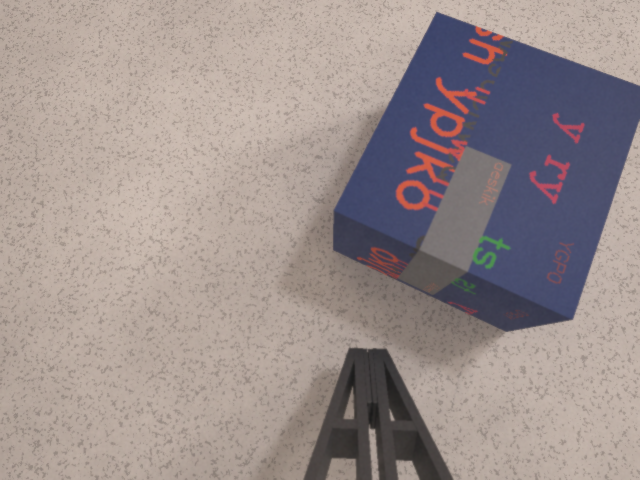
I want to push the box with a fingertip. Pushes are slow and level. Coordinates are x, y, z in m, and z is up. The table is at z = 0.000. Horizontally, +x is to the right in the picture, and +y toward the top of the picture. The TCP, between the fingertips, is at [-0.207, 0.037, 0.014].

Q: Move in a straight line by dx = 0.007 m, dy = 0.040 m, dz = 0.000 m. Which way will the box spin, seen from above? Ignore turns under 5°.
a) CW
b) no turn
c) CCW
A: a
